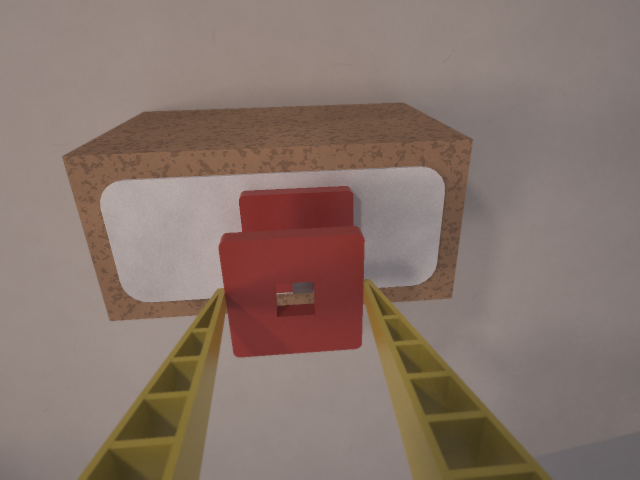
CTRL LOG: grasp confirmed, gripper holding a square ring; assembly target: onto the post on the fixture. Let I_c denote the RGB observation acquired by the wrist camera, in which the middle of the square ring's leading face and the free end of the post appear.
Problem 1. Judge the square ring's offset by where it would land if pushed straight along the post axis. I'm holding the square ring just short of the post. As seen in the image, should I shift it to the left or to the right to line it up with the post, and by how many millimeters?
To the right, 2.9 mm
